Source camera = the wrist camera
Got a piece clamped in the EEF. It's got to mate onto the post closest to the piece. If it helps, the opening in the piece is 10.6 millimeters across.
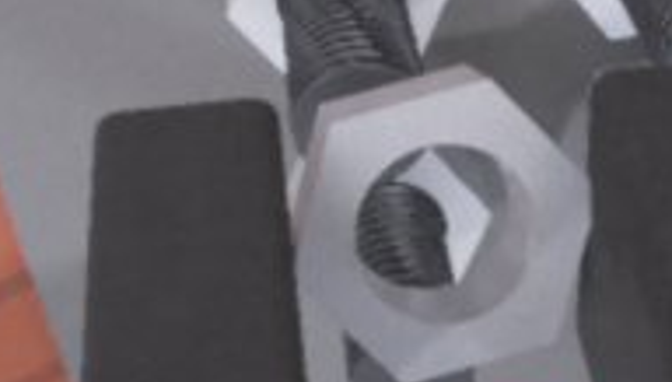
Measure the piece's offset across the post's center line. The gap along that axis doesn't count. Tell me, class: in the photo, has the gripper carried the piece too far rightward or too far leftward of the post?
It has carried it too far rightward.

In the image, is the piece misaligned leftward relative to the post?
No

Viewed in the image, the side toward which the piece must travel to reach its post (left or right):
Left

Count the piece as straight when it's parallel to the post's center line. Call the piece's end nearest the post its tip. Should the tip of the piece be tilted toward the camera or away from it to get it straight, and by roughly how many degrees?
Toward the camera, 20.5°

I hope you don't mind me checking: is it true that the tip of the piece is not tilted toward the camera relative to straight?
Yes

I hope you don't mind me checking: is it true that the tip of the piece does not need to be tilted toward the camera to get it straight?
No

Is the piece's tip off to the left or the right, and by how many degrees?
The left, 5.3°
